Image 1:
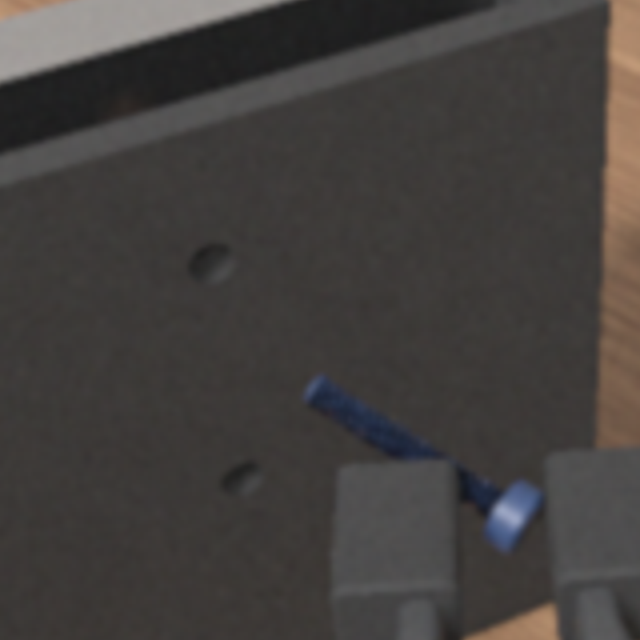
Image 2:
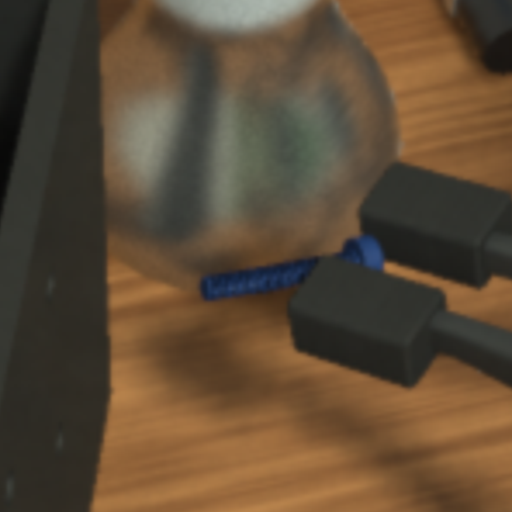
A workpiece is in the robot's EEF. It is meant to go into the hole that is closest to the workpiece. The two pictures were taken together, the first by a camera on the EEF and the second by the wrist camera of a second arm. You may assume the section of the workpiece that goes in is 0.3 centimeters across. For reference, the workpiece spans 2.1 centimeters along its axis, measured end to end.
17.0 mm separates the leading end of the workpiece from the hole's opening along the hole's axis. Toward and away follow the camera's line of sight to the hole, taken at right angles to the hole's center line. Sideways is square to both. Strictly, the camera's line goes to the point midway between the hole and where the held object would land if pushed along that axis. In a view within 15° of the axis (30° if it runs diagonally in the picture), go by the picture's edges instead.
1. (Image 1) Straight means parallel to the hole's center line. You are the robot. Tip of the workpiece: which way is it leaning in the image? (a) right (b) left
b
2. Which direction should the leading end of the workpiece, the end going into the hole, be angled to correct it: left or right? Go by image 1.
right
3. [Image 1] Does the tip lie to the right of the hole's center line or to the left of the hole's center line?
Right
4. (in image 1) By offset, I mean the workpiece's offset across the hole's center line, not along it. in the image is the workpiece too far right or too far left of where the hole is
too far right
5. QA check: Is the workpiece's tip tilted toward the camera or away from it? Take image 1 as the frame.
The tip is tilted 21.4° toward the camera.
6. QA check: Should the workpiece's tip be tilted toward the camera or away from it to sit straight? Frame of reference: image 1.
The tip should be tilted 21.4° away from the camera.
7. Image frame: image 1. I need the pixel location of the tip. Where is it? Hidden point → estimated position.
x=315, y=389
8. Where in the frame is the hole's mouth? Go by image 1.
x=211, y=264
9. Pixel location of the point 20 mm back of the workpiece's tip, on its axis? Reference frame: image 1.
x=515, y=518
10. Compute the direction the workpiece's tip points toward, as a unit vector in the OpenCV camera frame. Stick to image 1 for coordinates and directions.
[-0.81, -0.44, 0.39]
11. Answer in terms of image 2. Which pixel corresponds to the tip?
x=204, y=289
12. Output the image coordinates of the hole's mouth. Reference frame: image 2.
x=50, y=284
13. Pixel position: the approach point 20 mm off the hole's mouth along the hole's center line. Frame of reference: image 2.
x=229, y=299
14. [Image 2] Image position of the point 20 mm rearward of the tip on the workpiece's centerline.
x=362, y=260
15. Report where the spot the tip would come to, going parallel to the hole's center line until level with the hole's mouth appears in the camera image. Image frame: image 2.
x=54, y=276
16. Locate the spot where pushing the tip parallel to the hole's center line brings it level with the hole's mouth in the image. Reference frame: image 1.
x=240, y=269
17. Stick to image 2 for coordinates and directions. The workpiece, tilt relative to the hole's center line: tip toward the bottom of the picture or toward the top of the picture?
Down
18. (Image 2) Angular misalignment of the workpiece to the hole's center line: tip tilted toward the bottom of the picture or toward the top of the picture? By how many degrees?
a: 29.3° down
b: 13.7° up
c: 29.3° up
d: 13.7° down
d
